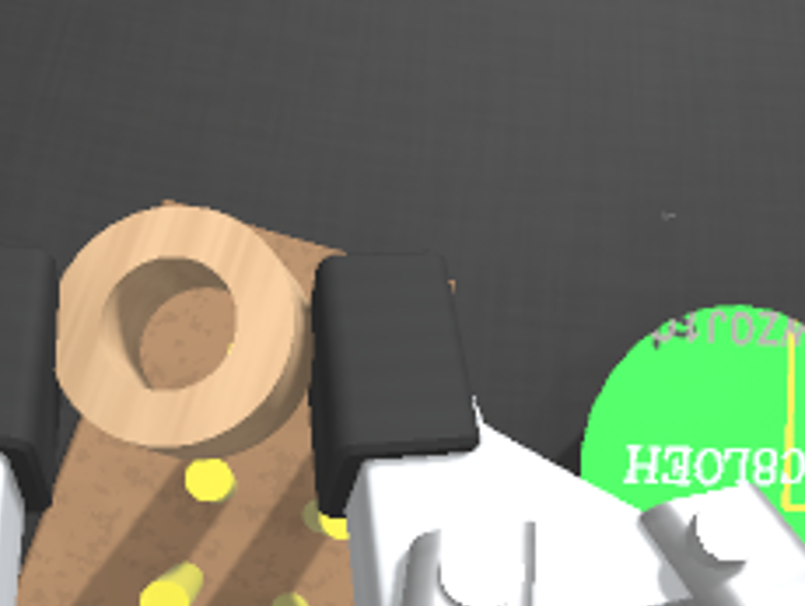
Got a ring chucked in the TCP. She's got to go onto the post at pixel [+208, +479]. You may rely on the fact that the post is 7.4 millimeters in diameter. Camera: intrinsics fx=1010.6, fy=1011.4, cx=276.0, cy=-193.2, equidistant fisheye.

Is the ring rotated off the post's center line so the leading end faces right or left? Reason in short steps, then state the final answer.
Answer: Leading end at (202, 348)
10 mm back along its center line: (156, 315)
If it were straight, that would be at (195, 325)
The difference has a component of 39.6 px left
At about 15.56 px/mm, that's 39.6 / 15.56 = 2.5 mm
Its rear end leans asin(2.5 / 10) = 14° that way, so its leading end points right
=> Right

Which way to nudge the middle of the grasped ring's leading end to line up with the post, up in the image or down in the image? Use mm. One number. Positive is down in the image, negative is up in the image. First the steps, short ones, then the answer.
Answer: Leading end at (202, 348), post at (208, 479)
Gap along the axis ≈ 91.6 mm
Pushed straight on, it lands at (227, 433)
Its miss has a component of 45.7 px up in the image
Scale that way ≈ 6.01 px/mm
Offset = 45.7 / 6.01 = 7.6 mm
=> 7.6
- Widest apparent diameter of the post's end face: 48 px
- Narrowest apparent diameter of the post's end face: 44 px
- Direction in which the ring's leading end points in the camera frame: [0.23, 0.67, 0.71]
